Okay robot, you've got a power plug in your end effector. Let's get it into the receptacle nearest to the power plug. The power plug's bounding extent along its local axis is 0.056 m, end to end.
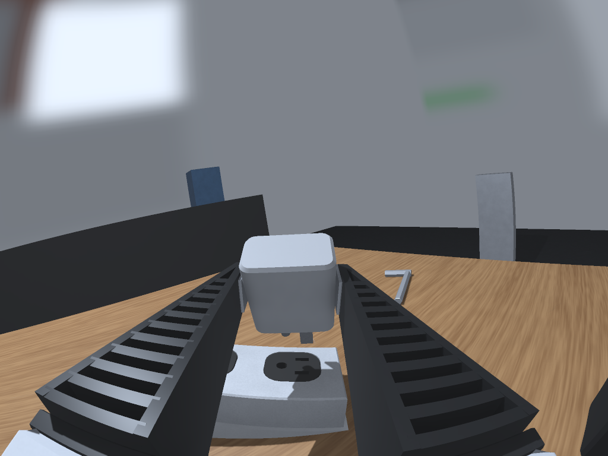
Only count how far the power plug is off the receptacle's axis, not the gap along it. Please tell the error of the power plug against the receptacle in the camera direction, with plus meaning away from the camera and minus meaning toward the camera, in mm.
+3.3 mm

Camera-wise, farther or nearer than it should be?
Farther

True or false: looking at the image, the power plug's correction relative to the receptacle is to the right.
False

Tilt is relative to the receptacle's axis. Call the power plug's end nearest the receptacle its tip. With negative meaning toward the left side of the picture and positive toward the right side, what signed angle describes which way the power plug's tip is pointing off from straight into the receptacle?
+4.4°

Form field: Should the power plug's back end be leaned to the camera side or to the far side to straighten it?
The back end should be leaned 25.5° to the far side.
